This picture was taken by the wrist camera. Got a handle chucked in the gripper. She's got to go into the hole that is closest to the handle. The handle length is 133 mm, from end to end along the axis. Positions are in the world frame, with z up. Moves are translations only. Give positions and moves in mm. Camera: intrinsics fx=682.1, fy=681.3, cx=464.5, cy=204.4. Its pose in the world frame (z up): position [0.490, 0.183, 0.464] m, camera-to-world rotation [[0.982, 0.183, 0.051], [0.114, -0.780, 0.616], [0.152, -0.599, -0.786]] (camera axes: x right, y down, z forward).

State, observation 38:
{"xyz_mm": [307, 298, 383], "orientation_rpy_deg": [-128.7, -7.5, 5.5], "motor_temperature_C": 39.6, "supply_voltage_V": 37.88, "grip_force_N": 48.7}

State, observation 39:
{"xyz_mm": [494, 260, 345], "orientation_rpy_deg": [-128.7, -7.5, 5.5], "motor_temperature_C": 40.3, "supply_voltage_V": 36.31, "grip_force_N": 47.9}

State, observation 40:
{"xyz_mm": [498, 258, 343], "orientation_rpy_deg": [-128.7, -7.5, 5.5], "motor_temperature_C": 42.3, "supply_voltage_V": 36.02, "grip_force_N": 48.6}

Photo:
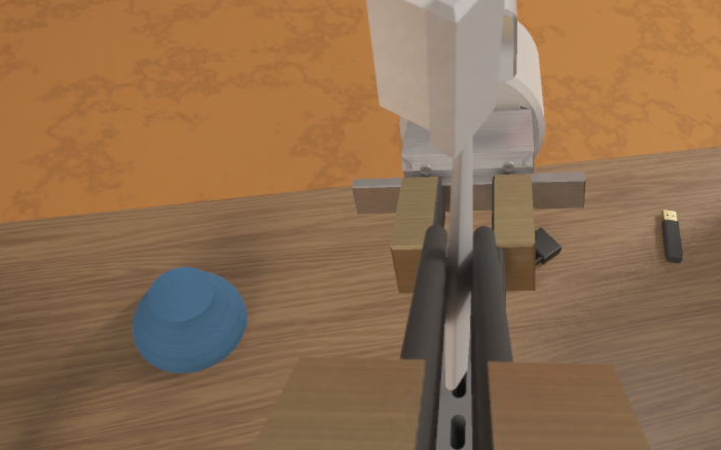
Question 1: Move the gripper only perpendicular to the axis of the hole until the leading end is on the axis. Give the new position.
[498, 259, 343]
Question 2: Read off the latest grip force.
48.6 N
